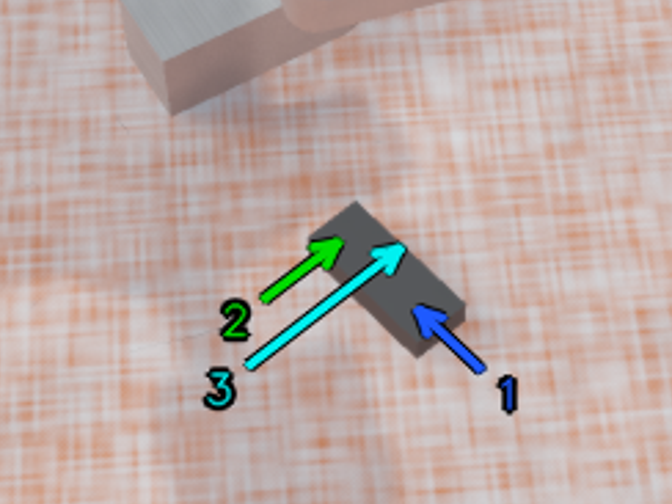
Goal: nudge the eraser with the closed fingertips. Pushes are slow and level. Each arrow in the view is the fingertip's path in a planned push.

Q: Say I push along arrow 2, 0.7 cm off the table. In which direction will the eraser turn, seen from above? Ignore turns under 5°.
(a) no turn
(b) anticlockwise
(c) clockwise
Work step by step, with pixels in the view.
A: The push goes from (265, 298) to (337, 243).
In the view, it goes mostly right.
The center of mass is at (385, 278).
The push's line passes above the center of mass.
Pushing right, above the center of mass, turns it clockwise.
Answer: c
